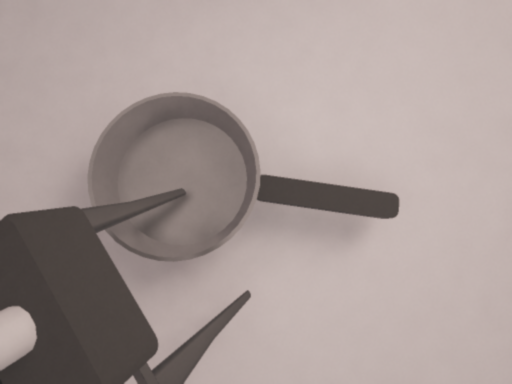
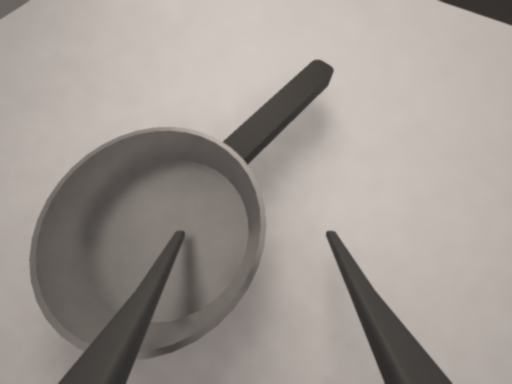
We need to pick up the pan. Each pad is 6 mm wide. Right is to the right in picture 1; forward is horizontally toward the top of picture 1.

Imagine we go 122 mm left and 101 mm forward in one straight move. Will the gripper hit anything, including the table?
Yes.
